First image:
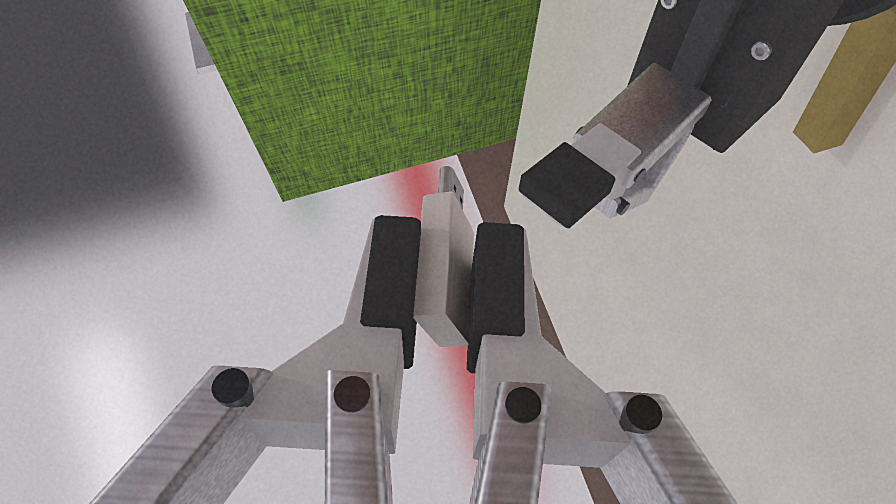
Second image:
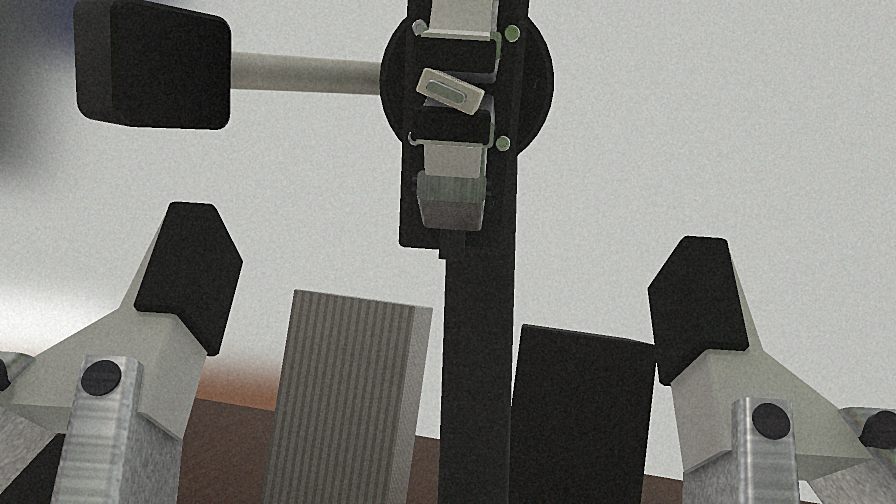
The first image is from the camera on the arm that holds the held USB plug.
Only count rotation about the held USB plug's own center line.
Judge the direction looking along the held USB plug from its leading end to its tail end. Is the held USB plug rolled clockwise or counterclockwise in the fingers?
clockwise
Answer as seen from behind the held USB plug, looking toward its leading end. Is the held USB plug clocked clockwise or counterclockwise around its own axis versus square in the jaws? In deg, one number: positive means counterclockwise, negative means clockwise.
19
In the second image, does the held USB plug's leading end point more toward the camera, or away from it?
toward
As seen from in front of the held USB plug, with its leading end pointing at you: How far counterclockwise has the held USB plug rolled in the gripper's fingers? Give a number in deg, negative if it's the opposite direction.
-19
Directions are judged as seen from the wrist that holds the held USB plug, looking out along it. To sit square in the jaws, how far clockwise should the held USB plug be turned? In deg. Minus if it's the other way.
19
